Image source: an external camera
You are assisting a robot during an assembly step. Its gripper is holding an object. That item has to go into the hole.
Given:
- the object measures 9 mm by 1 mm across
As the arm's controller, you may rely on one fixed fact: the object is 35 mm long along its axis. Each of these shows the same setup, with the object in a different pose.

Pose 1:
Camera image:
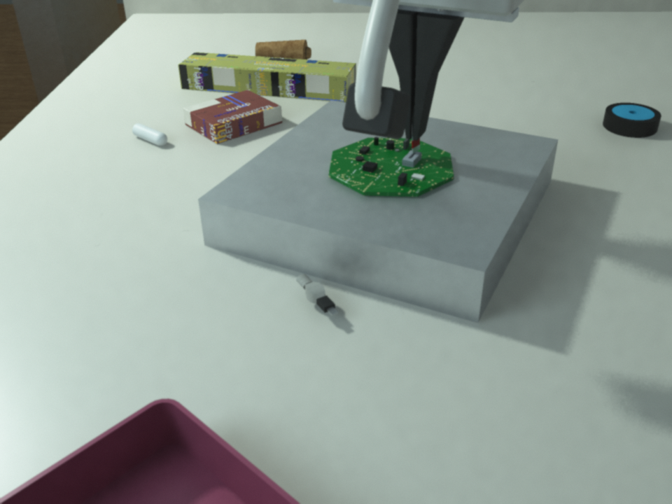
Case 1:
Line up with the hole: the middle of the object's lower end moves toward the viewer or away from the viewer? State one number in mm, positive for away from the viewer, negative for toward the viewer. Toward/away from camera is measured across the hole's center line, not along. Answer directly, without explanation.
-6.7
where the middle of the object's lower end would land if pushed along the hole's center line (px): [415, 151]
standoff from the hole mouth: 0.2 mm

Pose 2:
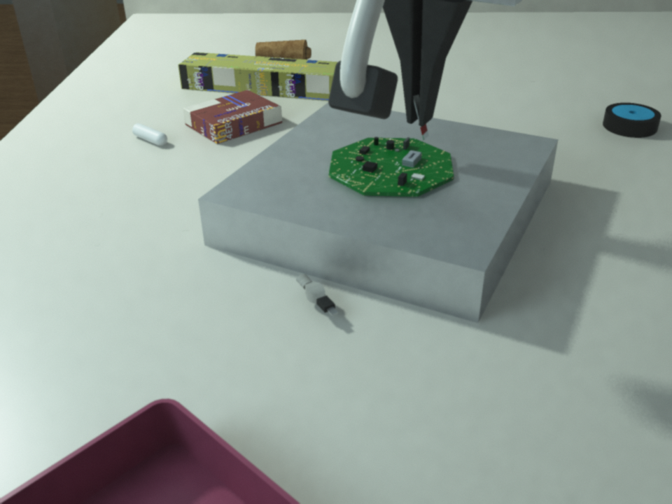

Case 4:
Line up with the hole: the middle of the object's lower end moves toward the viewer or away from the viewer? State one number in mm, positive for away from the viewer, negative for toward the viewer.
-7.1
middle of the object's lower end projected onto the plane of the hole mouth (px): [425, 151]
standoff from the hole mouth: 11.3 mm

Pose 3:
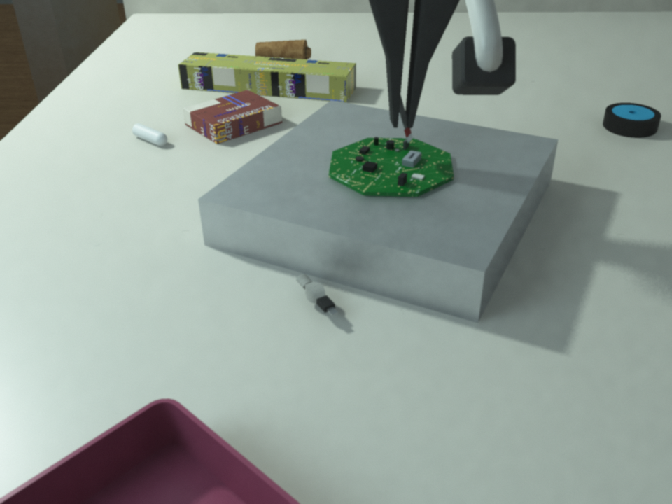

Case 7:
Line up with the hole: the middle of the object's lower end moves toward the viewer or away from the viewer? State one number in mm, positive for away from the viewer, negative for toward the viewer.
-0.7
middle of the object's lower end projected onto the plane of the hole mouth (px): [409, 155]
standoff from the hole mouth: 11.7 mm
